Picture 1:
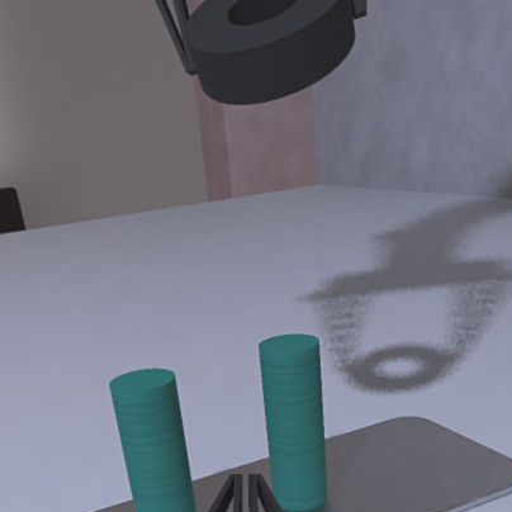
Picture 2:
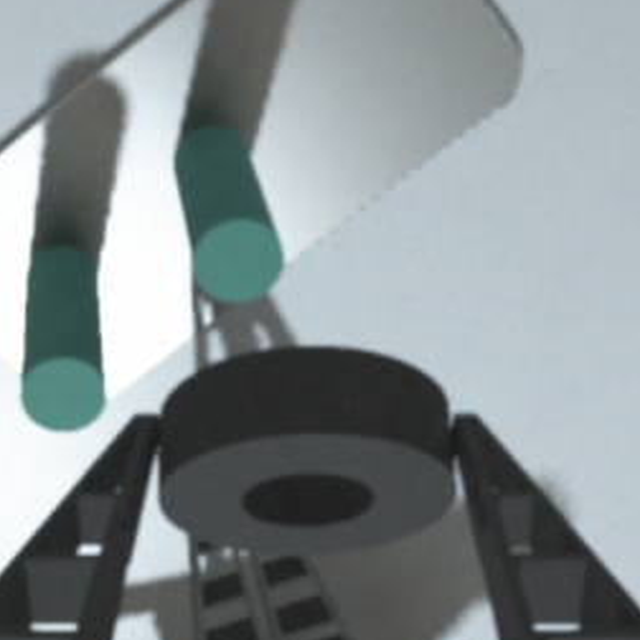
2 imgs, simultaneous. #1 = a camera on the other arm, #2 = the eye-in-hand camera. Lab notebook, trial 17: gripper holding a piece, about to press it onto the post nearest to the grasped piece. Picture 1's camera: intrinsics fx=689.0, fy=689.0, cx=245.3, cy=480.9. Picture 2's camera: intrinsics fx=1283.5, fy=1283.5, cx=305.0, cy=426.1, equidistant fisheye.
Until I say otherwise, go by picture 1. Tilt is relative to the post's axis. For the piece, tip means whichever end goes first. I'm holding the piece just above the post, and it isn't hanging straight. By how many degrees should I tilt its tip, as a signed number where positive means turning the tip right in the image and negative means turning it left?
-10°

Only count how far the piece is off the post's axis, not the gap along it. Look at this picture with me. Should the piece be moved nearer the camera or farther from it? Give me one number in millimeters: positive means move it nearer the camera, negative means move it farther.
+12.6 mm

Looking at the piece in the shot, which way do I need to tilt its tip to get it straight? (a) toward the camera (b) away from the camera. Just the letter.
a

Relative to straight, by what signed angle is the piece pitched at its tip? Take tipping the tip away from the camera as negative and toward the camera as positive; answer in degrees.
-28°

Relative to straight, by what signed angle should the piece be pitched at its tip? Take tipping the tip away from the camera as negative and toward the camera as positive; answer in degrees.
+28°

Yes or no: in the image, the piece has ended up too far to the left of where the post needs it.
No
